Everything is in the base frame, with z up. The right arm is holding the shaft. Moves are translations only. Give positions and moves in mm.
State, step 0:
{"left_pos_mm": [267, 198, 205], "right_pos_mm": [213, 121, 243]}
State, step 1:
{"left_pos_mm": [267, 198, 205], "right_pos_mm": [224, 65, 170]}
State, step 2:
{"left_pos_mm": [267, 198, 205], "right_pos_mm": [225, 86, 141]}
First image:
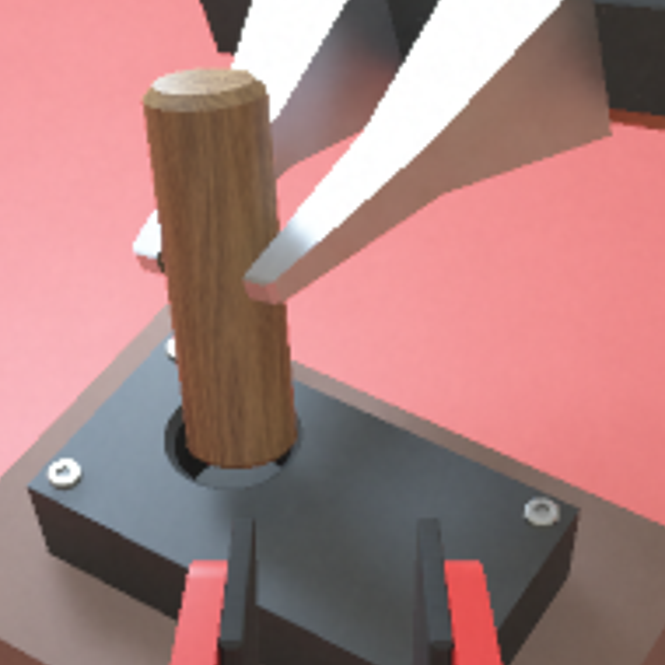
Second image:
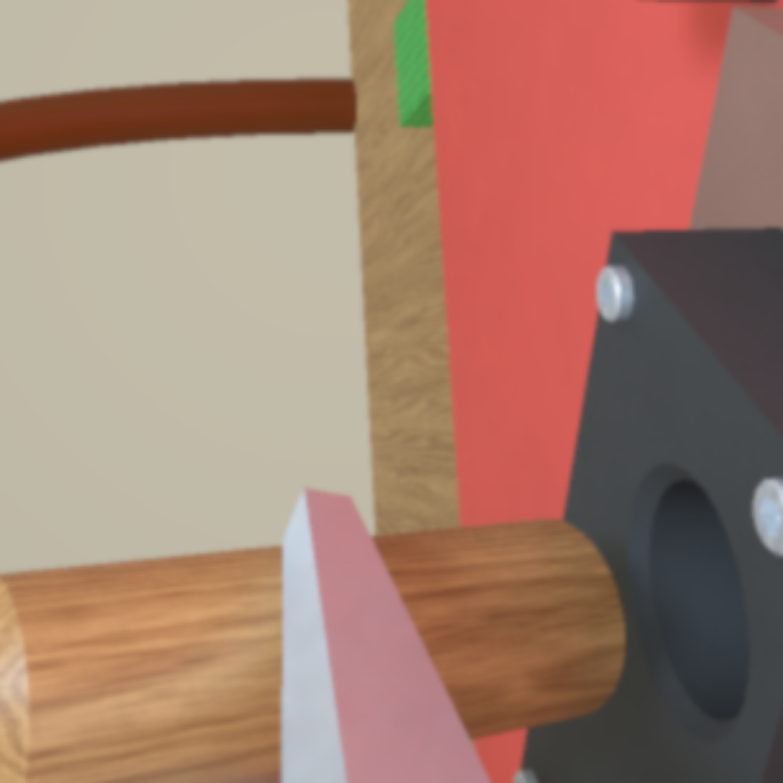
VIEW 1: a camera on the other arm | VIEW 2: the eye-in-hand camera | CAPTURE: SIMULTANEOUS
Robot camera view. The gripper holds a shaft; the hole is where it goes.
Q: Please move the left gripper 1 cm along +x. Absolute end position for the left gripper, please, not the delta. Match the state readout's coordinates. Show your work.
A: Now at [267, 198, 205]
Move by [10, 0, 0]
x: 267 + 10 = 277
y: 198 + 0 = 198
z: 205 + 0 = 205
Answer: [277, 198, 205]
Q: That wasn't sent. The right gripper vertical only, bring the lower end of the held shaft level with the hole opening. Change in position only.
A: [0, 0, -8]
